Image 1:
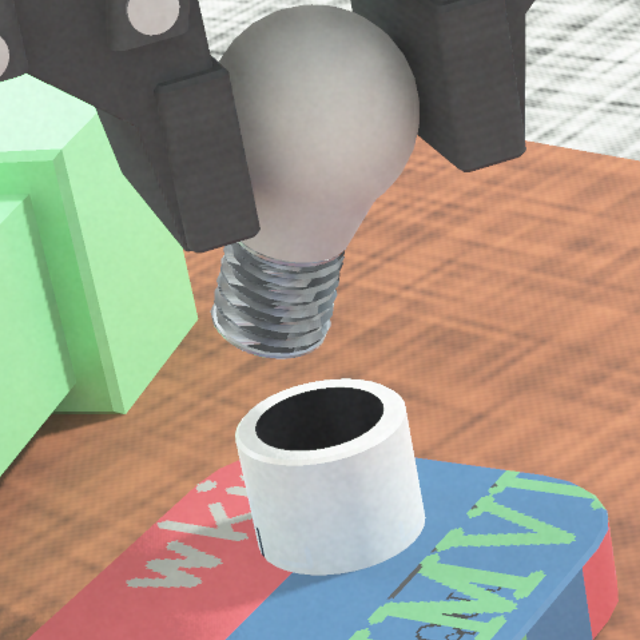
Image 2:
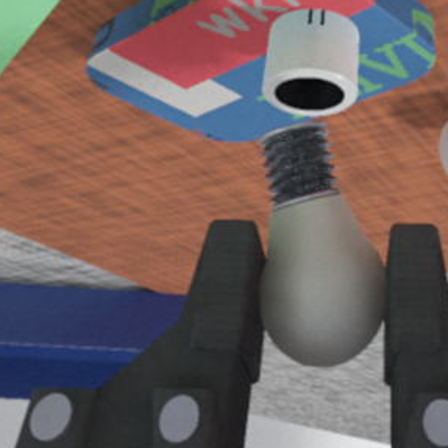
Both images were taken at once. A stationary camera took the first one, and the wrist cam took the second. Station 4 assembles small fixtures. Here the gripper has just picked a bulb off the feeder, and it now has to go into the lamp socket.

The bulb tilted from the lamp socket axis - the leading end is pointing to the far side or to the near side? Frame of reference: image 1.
far side
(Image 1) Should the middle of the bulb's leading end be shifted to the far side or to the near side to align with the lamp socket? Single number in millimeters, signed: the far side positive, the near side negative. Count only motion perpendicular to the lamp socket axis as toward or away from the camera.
-4.1
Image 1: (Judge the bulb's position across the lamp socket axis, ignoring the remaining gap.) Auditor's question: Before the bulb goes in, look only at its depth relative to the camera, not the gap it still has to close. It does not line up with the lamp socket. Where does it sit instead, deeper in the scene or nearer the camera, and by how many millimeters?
Deeper in the scene, 4.1 mm
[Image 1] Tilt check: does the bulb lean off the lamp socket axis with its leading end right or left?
left
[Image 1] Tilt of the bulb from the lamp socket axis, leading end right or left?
left
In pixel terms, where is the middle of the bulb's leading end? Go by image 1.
x=269, y=325
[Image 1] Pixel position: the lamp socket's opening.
x=319, y=418
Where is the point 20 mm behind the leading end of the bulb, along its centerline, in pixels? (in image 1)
x=303, y=156
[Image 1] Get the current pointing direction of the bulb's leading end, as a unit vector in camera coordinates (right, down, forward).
[-0.16, 0.77, 0.62]
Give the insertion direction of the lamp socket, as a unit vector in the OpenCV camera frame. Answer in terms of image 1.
[0.19, 0.87, 0.46]
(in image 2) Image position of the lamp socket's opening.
x=309, y=94
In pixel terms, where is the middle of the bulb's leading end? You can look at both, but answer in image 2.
x=292, y=130
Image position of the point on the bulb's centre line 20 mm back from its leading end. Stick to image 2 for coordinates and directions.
x=317, y=257
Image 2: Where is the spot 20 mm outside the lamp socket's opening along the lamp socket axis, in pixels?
x=300, y=205
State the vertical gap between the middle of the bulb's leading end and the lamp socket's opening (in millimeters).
9.2
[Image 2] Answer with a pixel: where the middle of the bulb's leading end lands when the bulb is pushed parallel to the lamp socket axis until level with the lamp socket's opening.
x=296, y=81
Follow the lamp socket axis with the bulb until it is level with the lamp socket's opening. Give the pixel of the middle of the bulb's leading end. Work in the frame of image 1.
x=285, y=406
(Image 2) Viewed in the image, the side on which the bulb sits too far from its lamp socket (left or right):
Left
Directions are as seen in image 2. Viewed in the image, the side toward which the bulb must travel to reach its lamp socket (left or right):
Right
